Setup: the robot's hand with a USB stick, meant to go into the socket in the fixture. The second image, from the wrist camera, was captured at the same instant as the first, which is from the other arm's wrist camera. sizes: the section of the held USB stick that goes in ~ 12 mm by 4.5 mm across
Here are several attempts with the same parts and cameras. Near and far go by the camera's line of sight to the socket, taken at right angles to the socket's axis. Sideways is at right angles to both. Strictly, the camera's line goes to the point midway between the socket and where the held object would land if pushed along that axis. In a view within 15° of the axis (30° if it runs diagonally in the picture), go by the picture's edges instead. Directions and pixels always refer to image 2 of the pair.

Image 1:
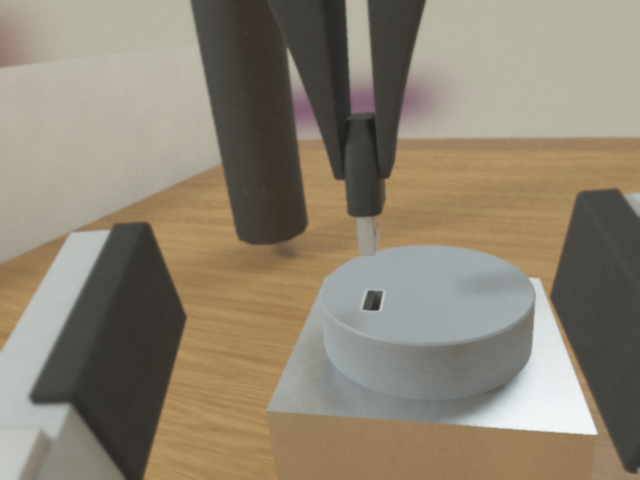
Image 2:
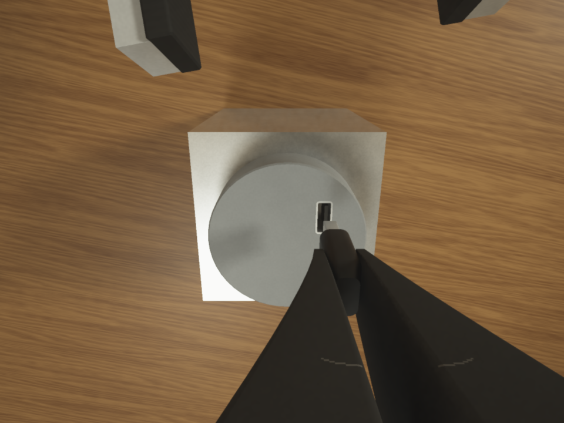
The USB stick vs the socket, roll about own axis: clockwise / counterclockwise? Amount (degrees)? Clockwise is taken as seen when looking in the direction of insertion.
0°
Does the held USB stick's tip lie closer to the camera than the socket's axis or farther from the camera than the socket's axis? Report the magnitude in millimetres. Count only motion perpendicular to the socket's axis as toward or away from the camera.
0 mm
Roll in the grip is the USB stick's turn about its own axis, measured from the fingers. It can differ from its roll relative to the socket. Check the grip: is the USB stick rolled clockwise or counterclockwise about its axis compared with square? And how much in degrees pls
0°
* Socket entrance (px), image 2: (323, 217)
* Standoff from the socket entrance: 17 mm

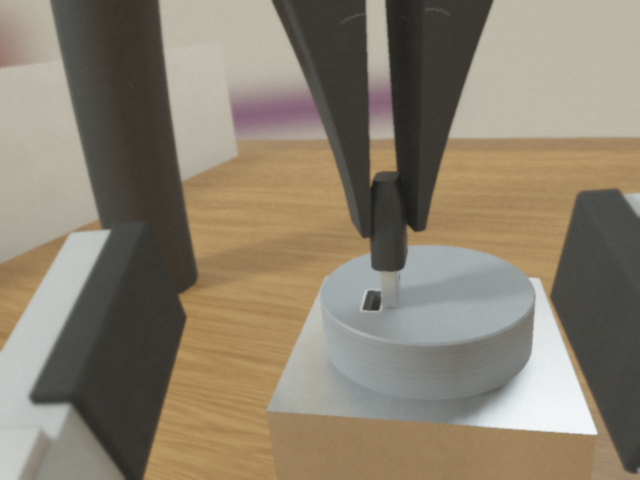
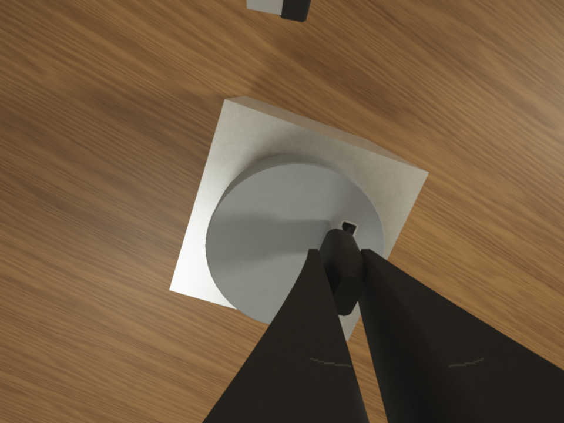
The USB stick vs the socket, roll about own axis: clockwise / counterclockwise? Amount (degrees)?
1° clockwise
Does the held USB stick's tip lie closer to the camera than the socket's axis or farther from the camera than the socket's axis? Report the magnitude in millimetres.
3 mm closer
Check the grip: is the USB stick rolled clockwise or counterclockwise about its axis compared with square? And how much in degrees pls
20° clockwise
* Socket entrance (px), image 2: (343, 239)
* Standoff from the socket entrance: 0 mm

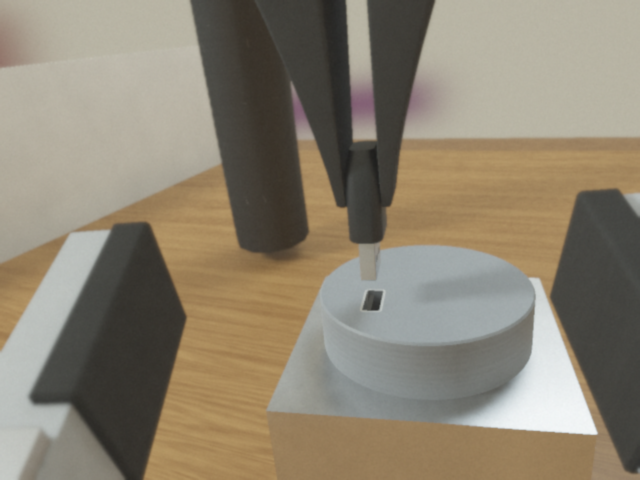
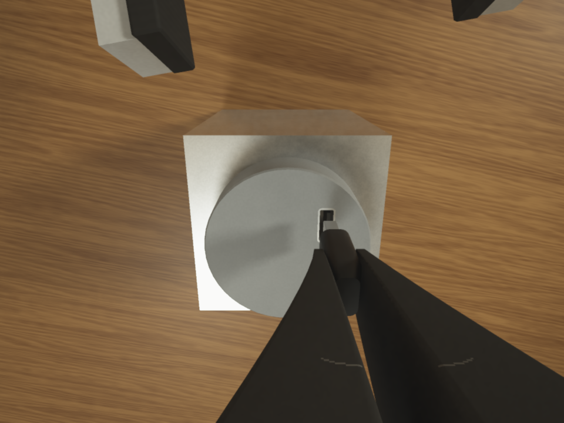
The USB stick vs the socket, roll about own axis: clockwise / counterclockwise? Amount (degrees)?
0°
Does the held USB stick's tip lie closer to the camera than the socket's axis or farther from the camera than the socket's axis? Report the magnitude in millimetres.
0 mm
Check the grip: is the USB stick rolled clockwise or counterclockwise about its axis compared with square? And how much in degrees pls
0°
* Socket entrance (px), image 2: (326, 225)
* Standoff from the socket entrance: 10 mm

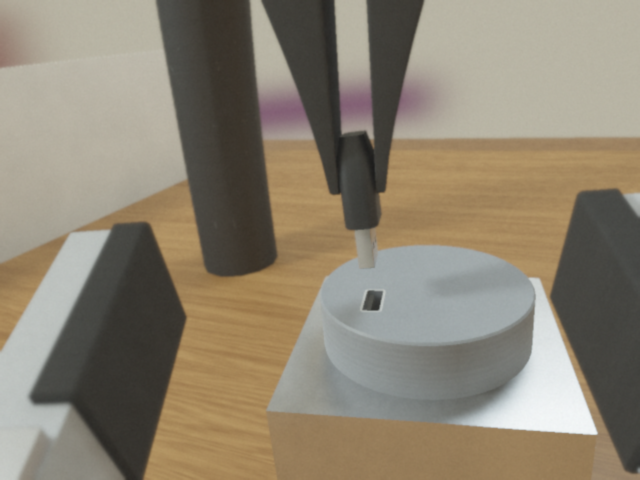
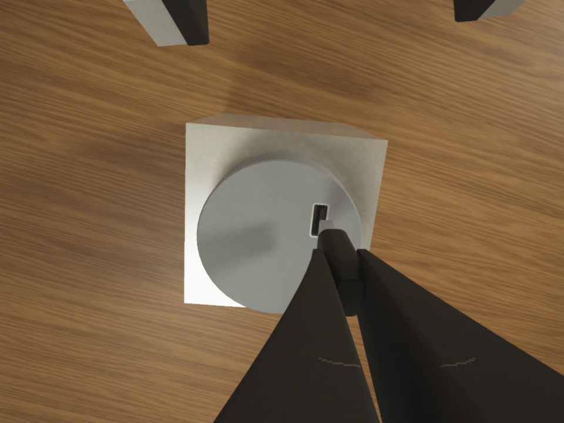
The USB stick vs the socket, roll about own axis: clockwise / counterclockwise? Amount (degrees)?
2° counterclockwise
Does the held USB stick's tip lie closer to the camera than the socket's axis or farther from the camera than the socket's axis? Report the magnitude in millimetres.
1 mm farther
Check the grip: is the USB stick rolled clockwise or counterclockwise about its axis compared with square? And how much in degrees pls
3° clockwise
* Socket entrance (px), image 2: (319, 220)
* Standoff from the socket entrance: 12 mm

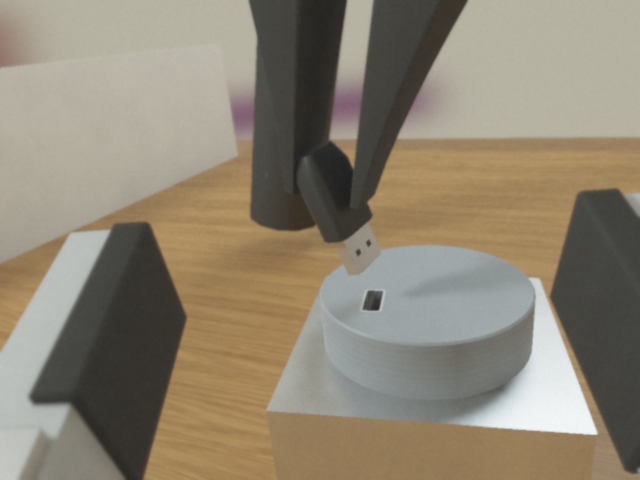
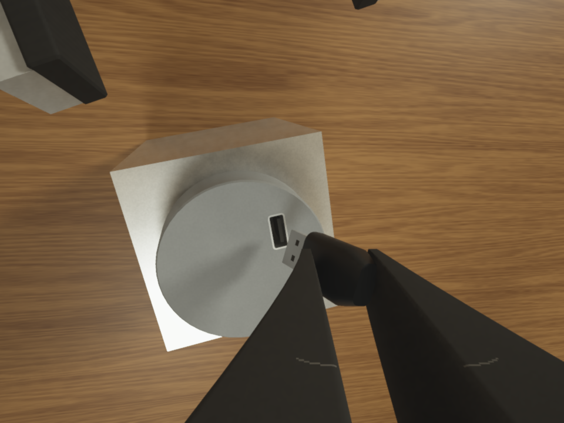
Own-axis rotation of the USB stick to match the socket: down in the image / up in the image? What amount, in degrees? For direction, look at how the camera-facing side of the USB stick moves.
29° down
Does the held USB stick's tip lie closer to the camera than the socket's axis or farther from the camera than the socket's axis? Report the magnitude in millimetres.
3 mm farther
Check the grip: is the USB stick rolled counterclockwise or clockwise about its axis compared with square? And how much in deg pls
18° clockwise
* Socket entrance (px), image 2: (278, 231)
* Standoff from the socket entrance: 11 mm
